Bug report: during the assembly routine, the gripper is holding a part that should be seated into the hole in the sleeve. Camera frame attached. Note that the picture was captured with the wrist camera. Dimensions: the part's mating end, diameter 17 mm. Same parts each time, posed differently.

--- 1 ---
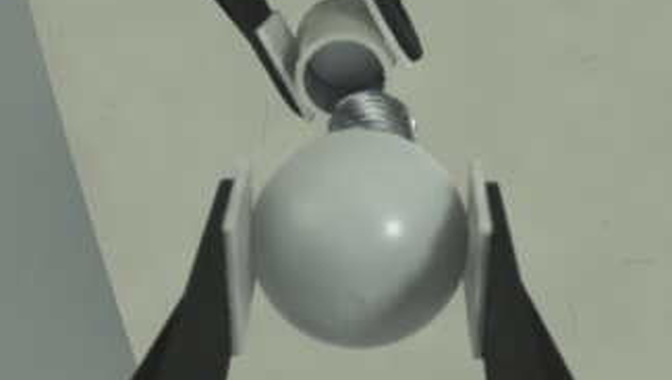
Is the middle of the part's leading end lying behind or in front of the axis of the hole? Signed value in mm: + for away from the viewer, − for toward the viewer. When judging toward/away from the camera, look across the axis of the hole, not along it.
-0.3
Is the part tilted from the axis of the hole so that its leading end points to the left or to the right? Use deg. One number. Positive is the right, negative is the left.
+2.5
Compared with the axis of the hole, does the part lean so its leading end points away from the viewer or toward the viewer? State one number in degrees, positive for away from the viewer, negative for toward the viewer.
-4.1

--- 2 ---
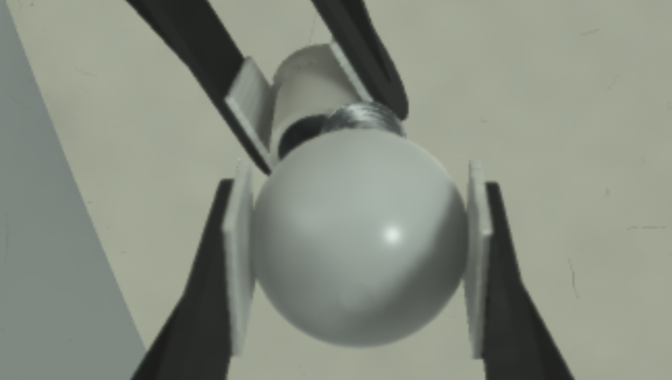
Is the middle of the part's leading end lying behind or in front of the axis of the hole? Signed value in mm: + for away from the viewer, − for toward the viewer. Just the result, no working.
-4.3
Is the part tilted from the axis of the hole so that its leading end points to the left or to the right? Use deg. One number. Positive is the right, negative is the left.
+0.9
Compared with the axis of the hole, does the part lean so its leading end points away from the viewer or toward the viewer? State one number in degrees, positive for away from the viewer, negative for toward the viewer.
+8.3

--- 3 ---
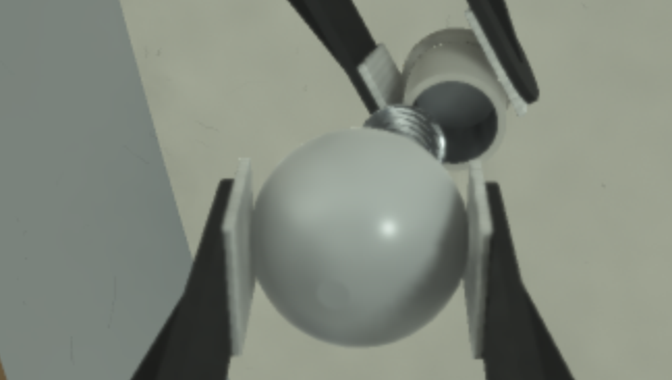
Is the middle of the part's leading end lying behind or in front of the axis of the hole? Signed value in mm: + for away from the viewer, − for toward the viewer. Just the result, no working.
+3.4
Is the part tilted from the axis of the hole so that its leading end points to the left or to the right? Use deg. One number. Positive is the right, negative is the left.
+6.2

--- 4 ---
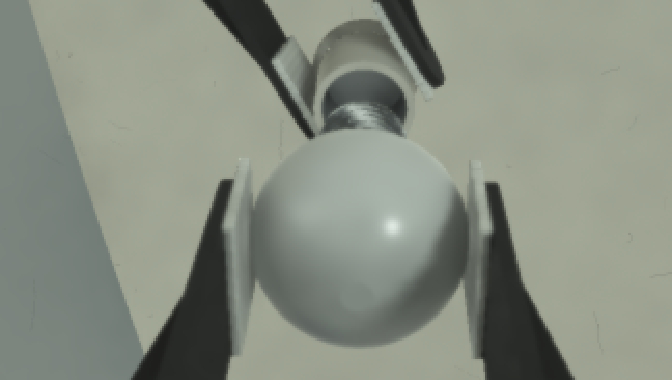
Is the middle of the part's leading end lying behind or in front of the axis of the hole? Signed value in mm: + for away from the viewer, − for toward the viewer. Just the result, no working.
0.0
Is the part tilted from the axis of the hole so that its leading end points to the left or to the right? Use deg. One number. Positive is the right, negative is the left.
0.0
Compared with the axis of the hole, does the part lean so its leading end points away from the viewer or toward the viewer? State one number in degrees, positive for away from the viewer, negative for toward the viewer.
0.0

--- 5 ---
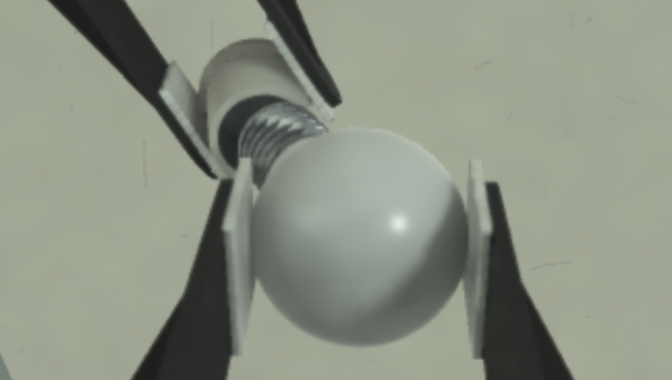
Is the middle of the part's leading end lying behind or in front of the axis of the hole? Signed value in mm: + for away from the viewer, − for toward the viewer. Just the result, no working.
+0.5
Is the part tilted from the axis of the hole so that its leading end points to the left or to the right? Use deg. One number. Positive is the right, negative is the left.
-14.7
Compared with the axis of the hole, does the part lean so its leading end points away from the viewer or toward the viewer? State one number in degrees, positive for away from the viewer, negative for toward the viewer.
-3.0

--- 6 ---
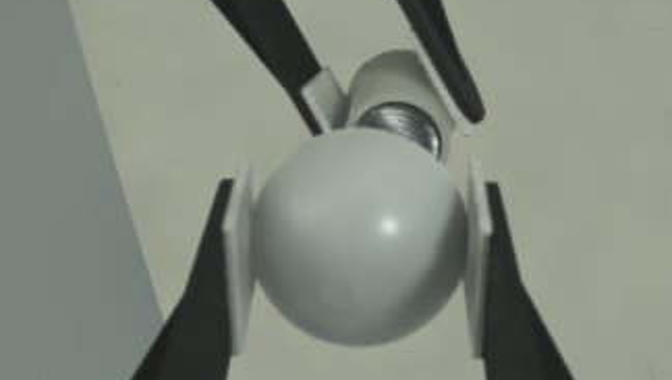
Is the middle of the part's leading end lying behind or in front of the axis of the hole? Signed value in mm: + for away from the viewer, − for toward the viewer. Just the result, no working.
-0.2
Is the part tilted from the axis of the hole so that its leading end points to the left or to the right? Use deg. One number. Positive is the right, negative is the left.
+5.3
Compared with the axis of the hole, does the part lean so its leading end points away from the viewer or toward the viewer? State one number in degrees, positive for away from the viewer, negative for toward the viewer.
-1.5

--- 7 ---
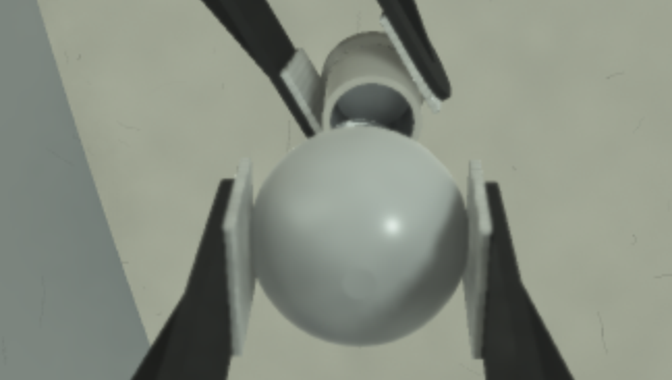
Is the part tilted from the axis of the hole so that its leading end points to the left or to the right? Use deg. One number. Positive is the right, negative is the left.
-1.1
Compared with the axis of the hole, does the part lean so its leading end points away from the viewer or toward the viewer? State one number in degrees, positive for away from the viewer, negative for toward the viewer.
+7.2
